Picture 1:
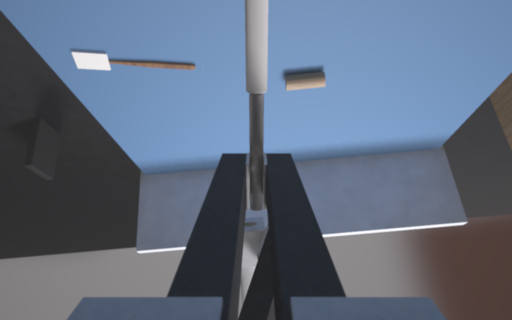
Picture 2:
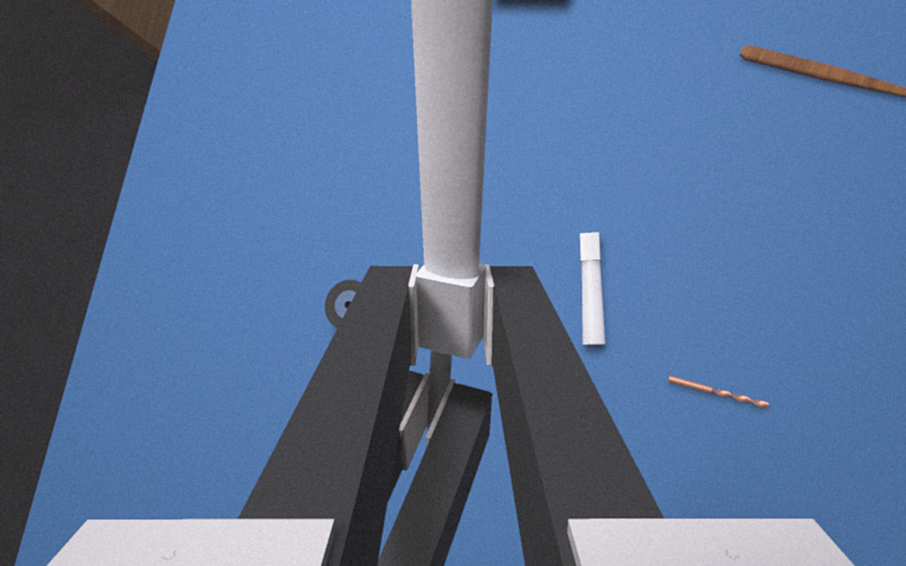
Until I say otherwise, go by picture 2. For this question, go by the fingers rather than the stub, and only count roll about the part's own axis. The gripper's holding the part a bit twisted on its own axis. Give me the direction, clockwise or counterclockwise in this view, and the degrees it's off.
Clockwise, 21°
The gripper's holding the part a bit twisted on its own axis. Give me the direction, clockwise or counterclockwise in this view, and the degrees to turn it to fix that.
Counterclockwise, 21°
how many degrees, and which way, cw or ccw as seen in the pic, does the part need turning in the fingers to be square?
21° ccw
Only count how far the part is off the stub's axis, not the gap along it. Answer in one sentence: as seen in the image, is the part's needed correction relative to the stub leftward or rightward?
Its needed correction is leftward.
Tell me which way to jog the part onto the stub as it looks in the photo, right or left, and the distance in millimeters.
Left, 2.1 millimeters
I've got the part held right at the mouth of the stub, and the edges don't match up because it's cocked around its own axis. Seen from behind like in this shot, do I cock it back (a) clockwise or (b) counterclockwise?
b
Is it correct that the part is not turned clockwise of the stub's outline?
No
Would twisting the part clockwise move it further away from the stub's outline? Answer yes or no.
Yes
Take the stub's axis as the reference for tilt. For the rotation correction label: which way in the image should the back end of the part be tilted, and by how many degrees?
Right, 3°
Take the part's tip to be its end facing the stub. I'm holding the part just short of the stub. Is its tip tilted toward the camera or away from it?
Toward the camera.
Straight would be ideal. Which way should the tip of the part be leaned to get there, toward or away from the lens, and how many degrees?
Away from the lens, 2°
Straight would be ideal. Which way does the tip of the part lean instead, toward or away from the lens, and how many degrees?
Toward the lens, 2°
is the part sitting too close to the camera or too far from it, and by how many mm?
too close to the camera, 2.8 mm
